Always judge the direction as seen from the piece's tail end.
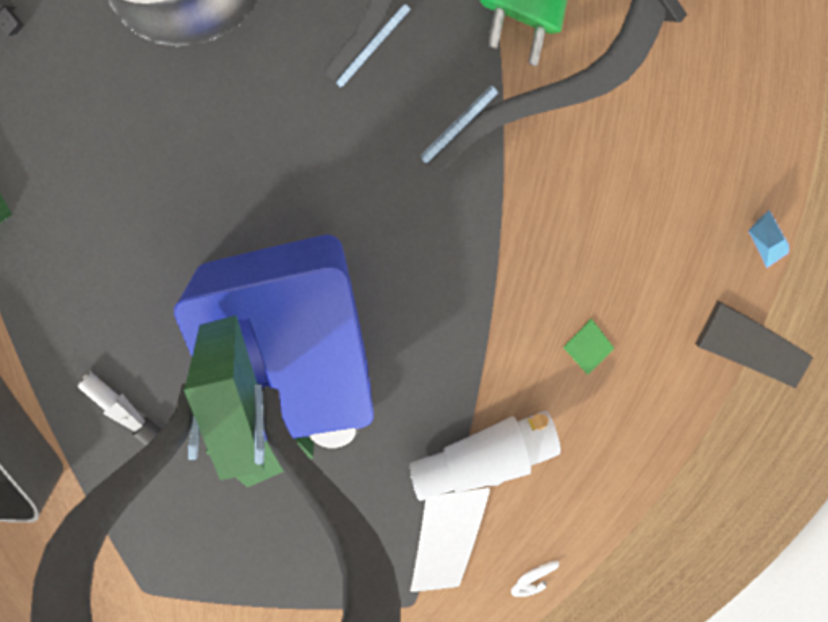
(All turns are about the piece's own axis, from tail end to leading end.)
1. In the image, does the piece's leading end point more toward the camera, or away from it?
away
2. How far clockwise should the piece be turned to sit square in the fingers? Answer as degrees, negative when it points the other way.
19
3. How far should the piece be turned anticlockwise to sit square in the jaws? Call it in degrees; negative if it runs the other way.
-19
